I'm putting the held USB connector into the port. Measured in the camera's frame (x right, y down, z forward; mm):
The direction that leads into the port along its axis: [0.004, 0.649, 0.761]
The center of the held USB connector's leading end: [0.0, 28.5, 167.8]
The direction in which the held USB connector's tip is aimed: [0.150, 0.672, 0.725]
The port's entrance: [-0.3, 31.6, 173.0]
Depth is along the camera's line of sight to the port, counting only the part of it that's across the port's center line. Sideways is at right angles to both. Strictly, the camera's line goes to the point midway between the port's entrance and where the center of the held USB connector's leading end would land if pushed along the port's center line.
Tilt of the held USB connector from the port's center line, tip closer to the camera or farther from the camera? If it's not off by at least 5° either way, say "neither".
neither
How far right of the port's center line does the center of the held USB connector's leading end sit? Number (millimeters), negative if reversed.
0
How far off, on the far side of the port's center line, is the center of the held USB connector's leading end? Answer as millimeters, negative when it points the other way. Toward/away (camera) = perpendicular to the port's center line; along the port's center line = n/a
-1
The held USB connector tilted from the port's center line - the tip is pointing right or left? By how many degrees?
8.4° right
